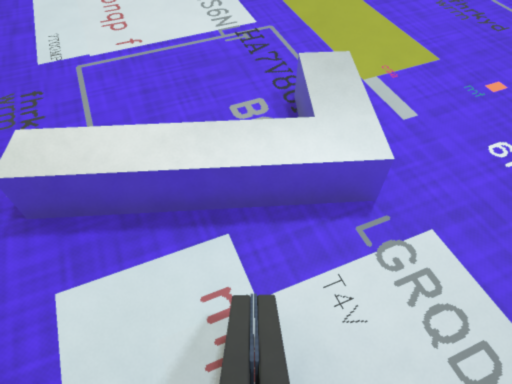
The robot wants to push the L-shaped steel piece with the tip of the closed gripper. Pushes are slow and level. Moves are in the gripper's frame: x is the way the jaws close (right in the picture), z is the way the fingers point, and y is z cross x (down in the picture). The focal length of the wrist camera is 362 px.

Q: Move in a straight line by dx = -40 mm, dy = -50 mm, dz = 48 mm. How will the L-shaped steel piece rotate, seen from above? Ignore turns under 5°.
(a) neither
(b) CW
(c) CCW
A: b

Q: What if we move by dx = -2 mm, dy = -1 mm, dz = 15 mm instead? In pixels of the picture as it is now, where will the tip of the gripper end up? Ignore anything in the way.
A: [247, 304]

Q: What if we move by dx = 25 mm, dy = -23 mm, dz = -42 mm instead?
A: [390, 312]
